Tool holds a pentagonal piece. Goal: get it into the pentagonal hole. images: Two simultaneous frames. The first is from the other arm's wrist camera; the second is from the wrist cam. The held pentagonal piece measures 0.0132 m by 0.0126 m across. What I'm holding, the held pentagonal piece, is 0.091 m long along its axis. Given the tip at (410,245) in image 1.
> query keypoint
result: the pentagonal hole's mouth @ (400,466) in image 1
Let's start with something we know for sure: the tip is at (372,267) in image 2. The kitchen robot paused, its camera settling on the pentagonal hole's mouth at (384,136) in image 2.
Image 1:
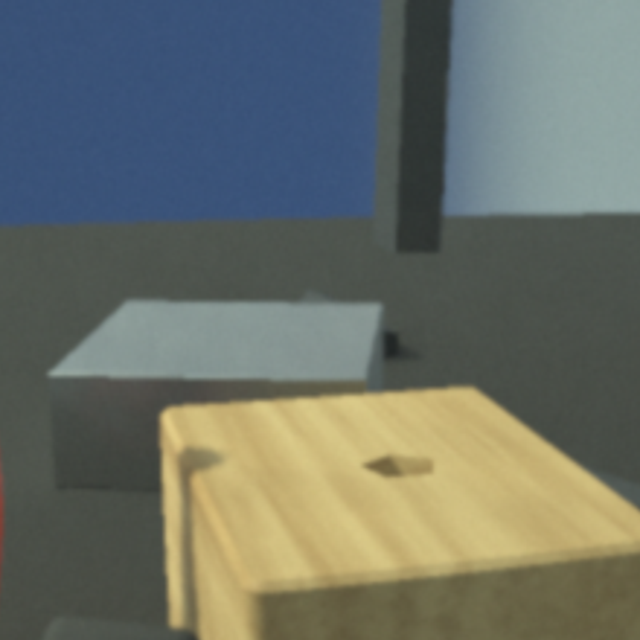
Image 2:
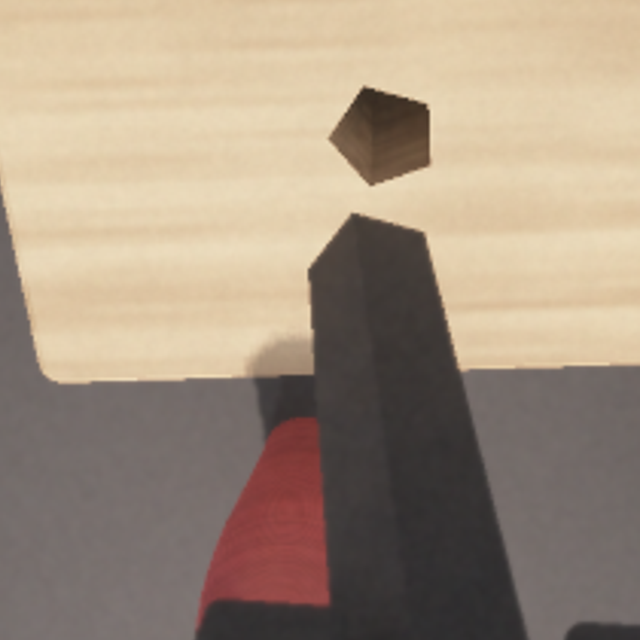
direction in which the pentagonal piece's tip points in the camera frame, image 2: [-0.12, -0.48, 0.87]
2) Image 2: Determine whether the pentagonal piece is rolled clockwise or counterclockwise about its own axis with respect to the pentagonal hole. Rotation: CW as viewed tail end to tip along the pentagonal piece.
clockwise
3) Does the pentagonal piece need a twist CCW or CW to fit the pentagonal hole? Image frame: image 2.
It needs a 3° twist CCW.
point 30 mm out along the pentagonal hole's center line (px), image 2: (378,231)
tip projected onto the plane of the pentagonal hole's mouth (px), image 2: (381,124)
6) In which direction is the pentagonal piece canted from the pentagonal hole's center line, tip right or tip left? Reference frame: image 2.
left
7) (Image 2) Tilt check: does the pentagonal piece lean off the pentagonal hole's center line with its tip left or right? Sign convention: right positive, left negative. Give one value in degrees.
-6
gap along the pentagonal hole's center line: 42.3 mm
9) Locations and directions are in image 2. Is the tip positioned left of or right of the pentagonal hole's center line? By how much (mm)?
left, 0.5 mm
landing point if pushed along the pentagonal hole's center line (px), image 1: (409,464)
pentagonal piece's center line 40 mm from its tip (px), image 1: (419,29)
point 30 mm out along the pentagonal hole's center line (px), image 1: (401,311)
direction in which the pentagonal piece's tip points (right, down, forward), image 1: [-0.05, 0.96, 0.28]
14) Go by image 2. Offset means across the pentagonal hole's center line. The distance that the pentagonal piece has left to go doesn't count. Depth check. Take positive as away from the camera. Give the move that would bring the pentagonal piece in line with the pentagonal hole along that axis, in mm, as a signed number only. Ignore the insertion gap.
+1.7
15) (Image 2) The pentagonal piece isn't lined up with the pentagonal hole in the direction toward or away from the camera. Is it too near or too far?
Too near
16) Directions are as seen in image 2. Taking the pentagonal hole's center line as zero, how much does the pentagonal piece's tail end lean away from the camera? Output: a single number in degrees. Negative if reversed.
-1
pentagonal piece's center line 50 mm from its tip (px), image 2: (422,575)
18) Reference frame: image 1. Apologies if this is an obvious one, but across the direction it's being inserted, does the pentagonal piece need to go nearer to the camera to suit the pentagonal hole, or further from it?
nearer
